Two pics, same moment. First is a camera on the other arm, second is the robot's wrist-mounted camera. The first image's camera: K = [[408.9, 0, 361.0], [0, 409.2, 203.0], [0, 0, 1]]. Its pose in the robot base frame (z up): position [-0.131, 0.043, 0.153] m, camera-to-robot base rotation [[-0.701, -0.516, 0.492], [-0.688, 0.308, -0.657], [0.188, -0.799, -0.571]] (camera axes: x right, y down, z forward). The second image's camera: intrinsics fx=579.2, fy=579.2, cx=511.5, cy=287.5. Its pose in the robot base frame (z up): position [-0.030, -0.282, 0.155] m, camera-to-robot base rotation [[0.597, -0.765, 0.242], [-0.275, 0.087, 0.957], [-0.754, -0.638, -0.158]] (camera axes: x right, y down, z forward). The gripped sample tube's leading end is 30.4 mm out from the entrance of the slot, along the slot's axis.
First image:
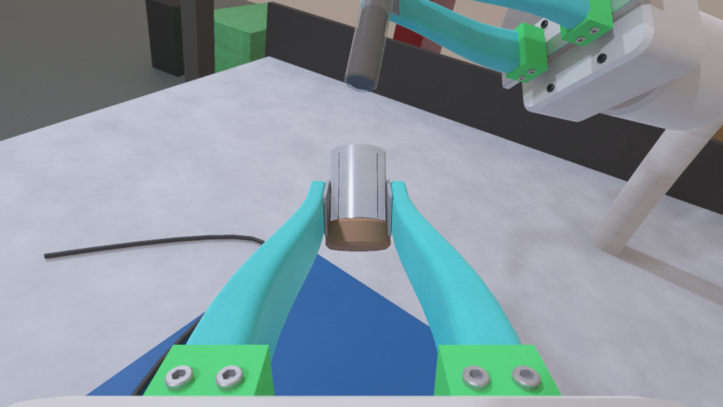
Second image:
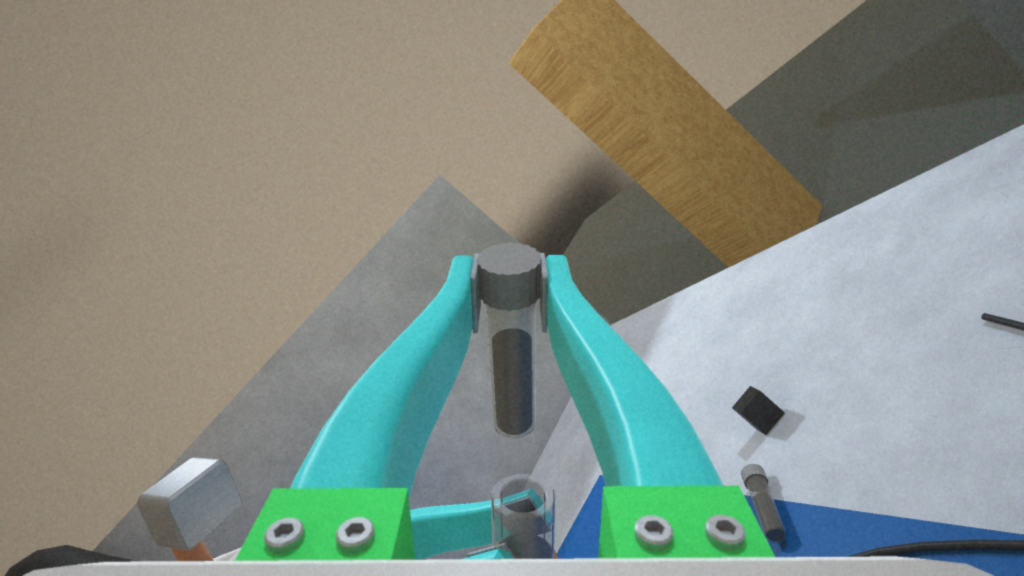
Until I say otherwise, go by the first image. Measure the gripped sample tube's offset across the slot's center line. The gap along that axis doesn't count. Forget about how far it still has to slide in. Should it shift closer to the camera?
No

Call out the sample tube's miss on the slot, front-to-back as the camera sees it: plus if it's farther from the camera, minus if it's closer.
-2.6 mm

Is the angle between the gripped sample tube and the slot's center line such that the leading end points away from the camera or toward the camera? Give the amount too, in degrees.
3 degrees toward

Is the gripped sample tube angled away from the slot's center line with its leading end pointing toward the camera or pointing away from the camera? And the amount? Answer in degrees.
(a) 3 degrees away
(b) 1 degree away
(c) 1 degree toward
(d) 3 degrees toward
d

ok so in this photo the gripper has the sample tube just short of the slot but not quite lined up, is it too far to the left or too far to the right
too far to the right

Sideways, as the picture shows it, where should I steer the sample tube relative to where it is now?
Further left
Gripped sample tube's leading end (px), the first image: [360, 84]
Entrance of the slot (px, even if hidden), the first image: [358, 153]
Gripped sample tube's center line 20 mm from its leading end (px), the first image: [368, 45]
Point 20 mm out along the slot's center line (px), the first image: [358, 109]
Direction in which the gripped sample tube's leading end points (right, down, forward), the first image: [-0.18, 0.95, -0.26]
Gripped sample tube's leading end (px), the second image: [514, 424]
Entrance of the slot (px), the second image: [523, 494]
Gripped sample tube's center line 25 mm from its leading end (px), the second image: [512, 368]
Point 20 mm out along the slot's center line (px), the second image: [522, 449]
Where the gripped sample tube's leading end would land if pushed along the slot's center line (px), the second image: [515, 494]
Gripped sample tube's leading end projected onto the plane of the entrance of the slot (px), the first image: [360, 151]

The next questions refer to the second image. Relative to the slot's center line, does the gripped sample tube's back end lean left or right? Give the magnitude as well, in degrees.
1 degree left
